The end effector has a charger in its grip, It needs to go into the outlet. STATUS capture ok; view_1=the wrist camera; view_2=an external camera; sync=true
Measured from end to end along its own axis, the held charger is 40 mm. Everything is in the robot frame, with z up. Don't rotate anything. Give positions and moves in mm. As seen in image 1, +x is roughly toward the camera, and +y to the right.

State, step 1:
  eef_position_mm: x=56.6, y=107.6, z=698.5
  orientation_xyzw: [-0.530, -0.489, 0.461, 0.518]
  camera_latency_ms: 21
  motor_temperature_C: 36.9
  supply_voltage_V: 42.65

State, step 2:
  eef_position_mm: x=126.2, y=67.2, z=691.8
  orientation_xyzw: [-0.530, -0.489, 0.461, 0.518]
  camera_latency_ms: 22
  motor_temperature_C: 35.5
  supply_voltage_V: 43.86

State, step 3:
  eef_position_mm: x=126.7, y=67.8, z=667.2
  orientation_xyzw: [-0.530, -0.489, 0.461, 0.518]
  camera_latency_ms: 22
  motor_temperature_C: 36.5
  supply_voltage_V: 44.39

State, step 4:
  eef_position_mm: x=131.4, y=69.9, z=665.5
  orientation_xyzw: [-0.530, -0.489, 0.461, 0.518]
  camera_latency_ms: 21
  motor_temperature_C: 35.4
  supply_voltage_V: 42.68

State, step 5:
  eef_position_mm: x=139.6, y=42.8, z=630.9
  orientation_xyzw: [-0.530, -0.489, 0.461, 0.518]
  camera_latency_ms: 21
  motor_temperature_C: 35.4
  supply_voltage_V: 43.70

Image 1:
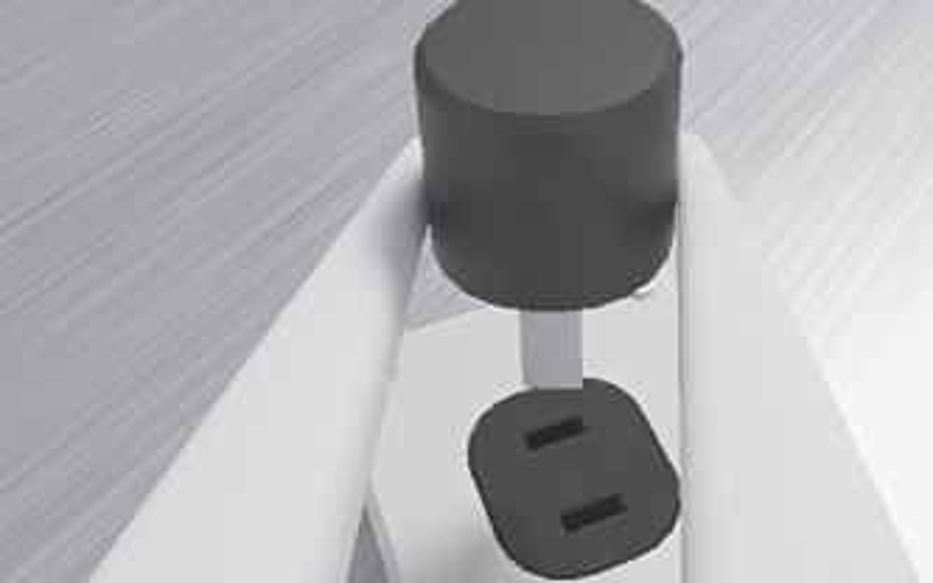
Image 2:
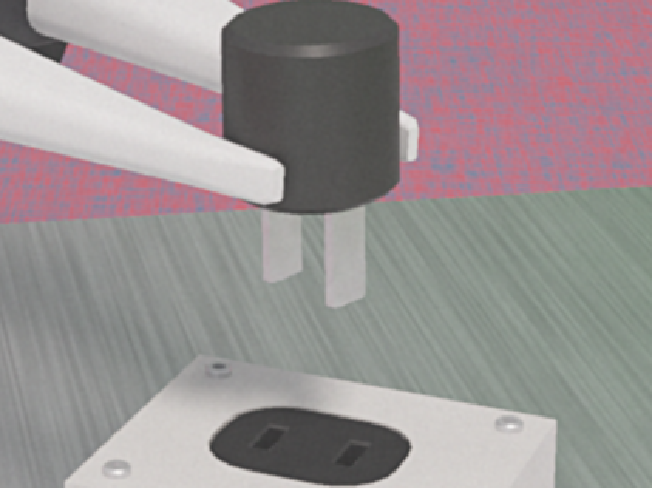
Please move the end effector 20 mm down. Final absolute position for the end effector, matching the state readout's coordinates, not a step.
x=139.6, y=42.8, z=610.9
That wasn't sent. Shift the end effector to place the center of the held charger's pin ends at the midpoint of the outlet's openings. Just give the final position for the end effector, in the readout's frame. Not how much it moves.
x=139.3, y=43.7, z=607.2
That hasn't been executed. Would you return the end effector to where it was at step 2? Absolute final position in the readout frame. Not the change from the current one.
x=126.2, y=67.2, z=691.8
